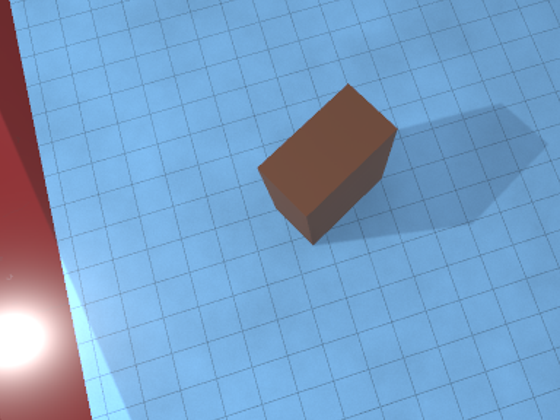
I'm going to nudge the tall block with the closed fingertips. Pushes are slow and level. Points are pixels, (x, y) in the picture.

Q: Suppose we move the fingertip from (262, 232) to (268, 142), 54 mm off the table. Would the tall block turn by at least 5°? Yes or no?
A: Yes
